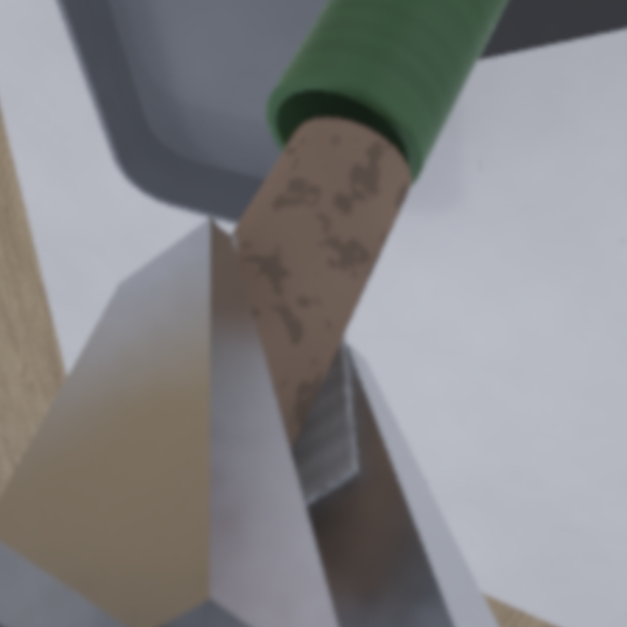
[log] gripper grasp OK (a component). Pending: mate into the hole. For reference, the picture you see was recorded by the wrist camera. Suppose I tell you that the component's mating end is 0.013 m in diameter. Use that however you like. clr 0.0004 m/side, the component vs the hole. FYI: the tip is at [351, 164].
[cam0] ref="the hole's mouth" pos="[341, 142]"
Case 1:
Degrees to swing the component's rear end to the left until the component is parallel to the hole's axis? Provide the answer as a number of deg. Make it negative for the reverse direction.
0
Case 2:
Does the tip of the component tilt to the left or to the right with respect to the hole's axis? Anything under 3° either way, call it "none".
none
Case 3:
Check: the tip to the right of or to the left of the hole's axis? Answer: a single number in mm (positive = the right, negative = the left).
+1.8
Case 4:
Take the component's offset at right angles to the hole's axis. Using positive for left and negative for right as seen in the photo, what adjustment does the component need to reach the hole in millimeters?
+1.8 mm
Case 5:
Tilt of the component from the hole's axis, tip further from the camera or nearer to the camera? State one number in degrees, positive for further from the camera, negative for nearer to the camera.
0
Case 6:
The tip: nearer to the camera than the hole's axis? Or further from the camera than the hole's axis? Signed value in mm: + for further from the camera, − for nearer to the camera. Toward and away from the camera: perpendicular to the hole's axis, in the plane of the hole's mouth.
-3.0
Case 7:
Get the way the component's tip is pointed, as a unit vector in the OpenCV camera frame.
[0.43, -0.74, 0.51]
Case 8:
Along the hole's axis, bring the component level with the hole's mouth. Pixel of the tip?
[366, 135]
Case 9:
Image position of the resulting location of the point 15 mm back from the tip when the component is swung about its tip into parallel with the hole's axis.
[283, 288]
